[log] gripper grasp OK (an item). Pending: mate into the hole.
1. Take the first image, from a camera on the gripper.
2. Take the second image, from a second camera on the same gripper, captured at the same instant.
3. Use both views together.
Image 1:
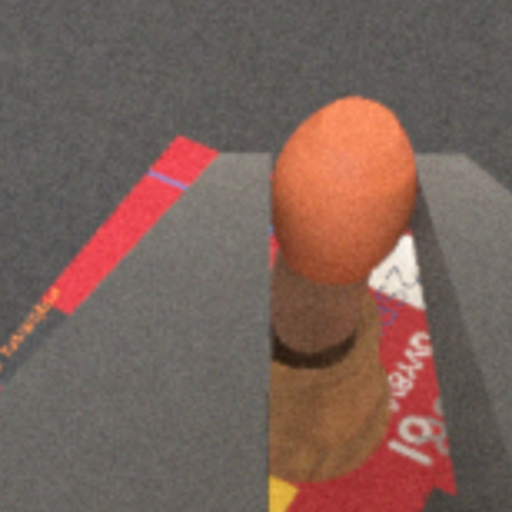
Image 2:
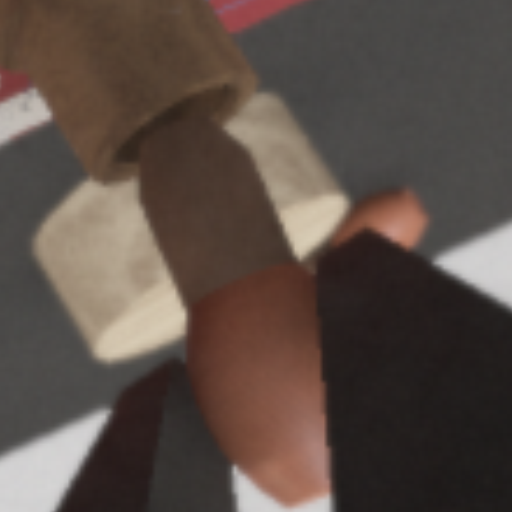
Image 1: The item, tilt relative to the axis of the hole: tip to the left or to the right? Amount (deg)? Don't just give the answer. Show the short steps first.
Tip at x=305, y=329
30 mm back along its center line: x=351, y=161
If it were straight, that would be at x=309, y=157
The difference has a component of 42.2 px to the right
At about 9.42 px/mm, that's 42.2 / 9.42 = 4.5 mm
Its tail end leans asin(4.5 / 30) = 9° that way, so its tip points to the left
So: left, 9°
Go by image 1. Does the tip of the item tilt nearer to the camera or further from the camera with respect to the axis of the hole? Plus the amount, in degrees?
0°
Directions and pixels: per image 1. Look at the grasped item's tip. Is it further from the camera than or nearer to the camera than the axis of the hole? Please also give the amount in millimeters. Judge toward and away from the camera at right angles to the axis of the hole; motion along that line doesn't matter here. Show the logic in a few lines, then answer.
Image 1: tip at x=305, y=329, hole at x=306, y=322
Image 2: tip at x=175, y=132, hole at x=175, y=129
Let g be the gap along the axis, d the offset away from image 1's camera, and s the offset to the right in image 1
s ≈ -0.1 mm
In image 1 it looks -0.8 mm out along the axis: 0.61 g + 0.8 d = -0.8
In image 2 it looks 0.2 mm out along the axis: 0.96 g + 0.28 d + 0.03 s = 0.2
Solving: g = 0.6 mm, d = -1.5 mm
So: nearer, 1.5 mm
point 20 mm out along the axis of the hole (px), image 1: x=308, y=212
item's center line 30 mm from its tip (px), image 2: x=305, y=433
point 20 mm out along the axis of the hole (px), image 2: x=289, y=310
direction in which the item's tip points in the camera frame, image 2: [-0.39, -0.89, 0.22]
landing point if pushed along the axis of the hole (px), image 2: x=171, y=126
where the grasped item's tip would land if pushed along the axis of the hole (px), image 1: x=305, y=333
